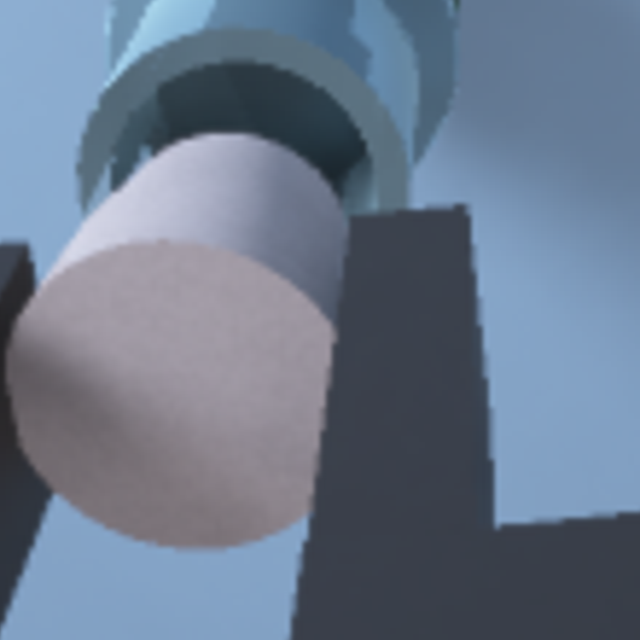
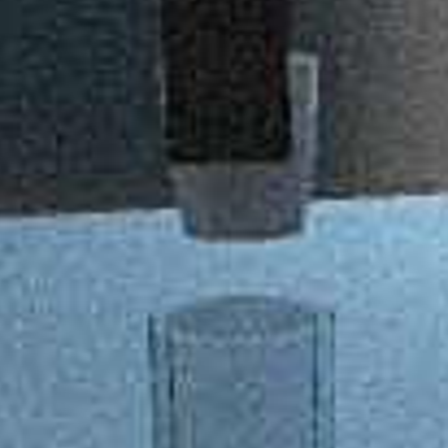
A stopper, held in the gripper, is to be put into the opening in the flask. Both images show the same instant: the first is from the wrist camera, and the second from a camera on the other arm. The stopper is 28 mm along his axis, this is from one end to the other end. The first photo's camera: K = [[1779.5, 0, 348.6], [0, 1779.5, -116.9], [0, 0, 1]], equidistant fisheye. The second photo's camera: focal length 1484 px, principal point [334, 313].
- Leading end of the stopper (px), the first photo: [232, 242]
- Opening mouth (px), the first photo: [242, 187]
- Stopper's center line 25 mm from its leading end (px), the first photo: [185, 381]
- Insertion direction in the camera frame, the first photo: [0.05, -0.21, 0.98]
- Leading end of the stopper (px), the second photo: [244, 230]
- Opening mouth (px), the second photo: [241, 318]
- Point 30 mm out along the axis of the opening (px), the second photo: [235, 142]
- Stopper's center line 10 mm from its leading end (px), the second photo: [242, 170]
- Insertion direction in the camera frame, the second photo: [0.02, 0.97, 0.26]
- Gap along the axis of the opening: 15.4 mm
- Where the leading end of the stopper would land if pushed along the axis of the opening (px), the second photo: [247, 319]
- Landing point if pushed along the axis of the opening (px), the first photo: [251, 176]
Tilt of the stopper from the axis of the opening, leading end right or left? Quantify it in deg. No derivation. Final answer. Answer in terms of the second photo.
Right, 0.3°
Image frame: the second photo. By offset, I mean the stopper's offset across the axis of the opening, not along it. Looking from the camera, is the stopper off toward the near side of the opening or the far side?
Near side
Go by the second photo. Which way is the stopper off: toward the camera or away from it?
Toward the camera, 1.0 mm.
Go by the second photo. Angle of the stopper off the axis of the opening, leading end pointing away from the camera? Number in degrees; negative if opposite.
-1.5
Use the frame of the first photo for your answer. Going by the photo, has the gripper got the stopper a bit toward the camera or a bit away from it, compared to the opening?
A bit toward the camera, 1.4 mm.
